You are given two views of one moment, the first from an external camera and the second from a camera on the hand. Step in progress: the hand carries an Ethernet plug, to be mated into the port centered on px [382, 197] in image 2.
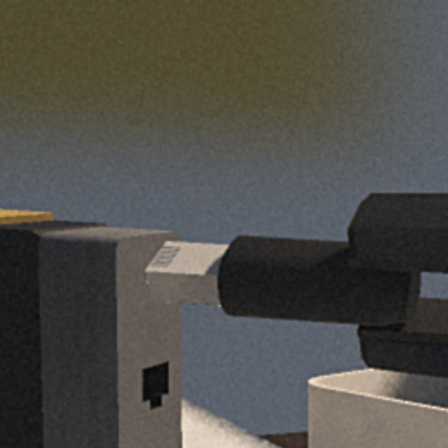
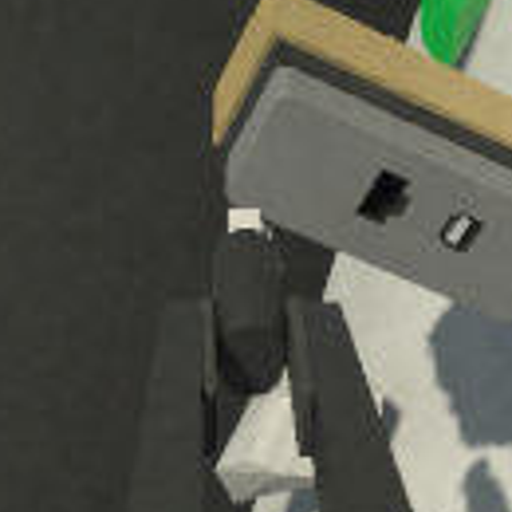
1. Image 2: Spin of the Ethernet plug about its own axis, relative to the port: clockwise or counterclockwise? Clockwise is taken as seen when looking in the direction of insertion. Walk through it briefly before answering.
Across its tip, its midline runs from (222,233) to (264,233)
Matched to the port, that would run from (224,225) to (261,241)
So it's rolled about 25° counterclockwise
Answer: counterclockwise
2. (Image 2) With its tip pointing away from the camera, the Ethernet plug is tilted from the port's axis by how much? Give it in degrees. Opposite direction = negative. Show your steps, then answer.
If it were straight, the Ethernet plug would be seen about 30° from end-on
It's seen about 26° from end-on
Its back end leans 30 - 26 = 4° towards the camera, so its tip points away from the camera
Answer: 4
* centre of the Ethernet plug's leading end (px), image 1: (157,270)
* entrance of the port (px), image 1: (155,381)
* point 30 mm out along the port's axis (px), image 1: (291,392)
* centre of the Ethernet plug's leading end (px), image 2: (243,233)
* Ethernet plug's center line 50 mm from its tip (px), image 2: (252,360)
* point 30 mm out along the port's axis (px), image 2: (398,269)
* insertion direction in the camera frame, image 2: [0.03, -0.55, 0.83]
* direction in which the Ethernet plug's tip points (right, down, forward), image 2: [0.00, -0.50, 0.86]
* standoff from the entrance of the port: 9.1 mm
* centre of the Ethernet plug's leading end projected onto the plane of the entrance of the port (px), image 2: (243,213)
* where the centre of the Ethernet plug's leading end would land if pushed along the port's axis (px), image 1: (114,267)
